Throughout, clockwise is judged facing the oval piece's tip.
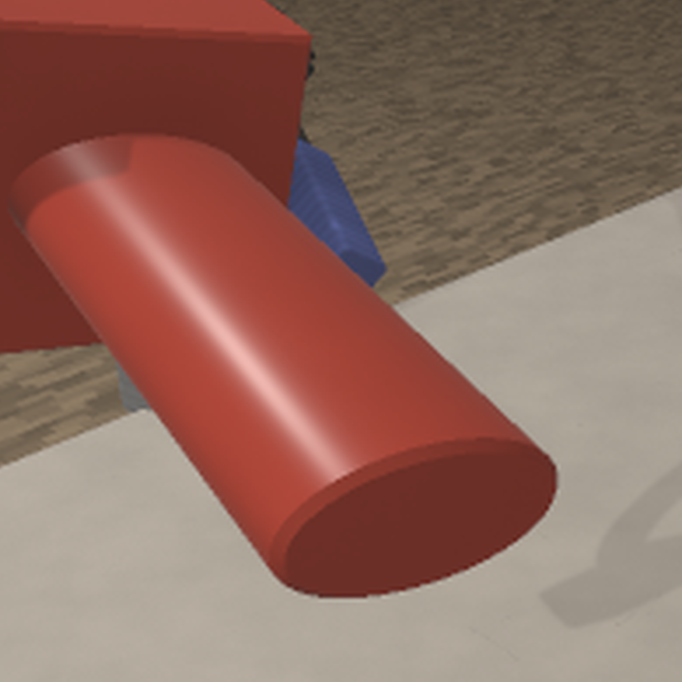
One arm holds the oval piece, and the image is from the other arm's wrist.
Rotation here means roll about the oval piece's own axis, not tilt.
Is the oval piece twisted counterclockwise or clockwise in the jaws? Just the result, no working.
Counterclockwise
